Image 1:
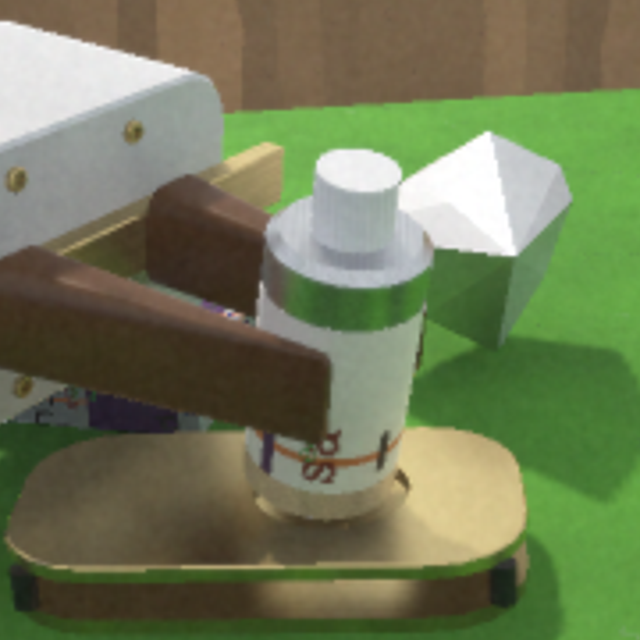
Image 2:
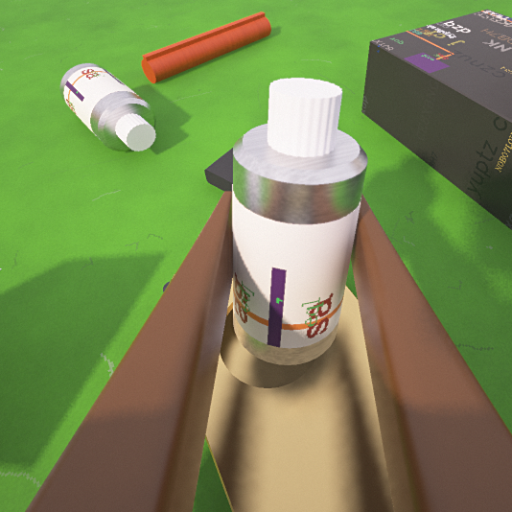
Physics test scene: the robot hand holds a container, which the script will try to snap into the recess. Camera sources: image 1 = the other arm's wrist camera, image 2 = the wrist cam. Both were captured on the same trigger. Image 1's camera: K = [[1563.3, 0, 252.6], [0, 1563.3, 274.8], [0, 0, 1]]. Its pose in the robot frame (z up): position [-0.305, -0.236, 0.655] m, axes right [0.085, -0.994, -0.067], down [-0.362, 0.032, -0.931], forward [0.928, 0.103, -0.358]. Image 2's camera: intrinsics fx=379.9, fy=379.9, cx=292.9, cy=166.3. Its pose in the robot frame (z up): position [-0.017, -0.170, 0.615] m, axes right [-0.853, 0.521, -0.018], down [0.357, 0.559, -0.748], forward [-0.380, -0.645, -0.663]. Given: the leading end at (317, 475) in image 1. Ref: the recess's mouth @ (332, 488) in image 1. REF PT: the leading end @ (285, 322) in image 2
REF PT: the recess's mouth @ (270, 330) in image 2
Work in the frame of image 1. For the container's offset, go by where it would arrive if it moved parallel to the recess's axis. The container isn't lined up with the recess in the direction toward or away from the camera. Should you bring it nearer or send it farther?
Farther
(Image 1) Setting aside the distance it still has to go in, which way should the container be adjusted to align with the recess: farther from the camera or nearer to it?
Farther
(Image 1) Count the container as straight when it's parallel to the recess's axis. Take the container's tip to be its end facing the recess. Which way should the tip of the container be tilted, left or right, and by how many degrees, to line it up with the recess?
Right, 8.5 degrees
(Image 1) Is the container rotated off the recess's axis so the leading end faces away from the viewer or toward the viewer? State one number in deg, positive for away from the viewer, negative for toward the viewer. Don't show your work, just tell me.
12.6
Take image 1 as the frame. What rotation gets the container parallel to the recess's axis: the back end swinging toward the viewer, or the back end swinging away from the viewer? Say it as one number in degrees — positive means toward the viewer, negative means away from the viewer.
-12.6
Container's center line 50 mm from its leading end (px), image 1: (347, 255)
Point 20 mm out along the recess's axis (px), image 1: (326, 395)
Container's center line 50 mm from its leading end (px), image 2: (299, 163)
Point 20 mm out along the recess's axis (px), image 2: (265, 294)
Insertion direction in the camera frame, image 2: [0.02, 0.75, 0.66]
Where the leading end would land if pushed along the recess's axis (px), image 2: (285, 330)
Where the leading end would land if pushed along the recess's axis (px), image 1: (319, 498)
